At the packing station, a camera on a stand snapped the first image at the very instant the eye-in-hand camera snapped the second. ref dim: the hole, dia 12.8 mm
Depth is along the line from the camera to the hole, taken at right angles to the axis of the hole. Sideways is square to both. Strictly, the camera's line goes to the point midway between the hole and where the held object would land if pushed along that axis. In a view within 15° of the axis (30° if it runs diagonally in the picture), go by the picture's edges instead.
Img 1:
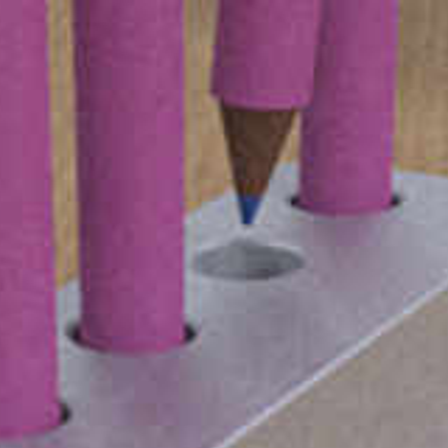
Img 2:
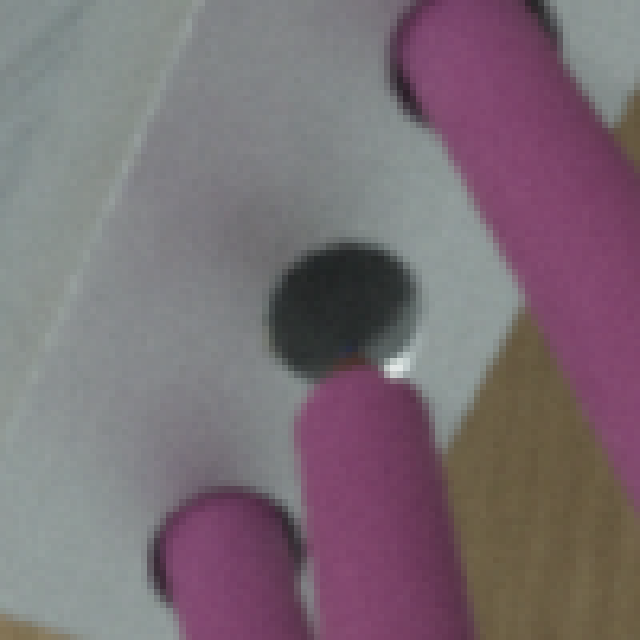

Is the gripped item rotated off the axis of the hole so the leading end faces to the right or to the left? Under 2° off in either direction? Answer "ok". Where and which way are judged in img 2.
Right
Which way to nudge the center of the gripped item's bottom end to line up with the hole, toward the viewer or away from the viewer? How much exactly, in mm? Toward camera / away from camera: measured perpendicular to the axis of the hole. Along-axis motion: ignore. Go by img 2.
Toward, 1.4 mm
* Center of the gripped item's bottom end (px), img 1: x=246, y=224
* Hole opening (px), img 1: x=245, y=258
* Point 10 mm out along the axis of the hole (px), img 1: x=246, y=169
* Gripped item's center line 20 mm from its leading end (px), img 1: x=265, y=41
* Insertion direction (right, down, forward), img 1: [0.05, 0.87, 0.48]
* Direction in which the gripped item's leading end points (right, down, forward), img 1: [-0.04, 0.88, 0.48]
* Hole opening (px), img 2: x=344, y=318
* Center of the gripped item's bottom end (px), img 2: x=350, y=351
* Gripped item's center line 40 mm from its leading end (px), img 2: x=390, y=594
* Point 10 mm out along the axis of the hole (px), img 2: x=364, y=368
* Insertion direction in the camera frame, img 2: [0.00, -0.51, 0.86]
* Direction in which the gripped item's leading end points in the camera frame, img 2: [0.08, -0.53, 0.84]
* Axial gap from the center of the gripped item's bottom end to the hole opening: 3.4 mm
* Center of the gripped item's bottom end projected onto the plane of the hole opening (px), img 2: x=344, y=335
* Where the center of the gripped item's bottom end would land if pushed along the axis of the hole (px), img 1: x=246, y=254
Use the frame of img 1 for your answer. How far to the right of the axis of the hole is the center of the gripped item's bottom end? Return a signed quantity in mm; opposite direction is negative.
+0.1
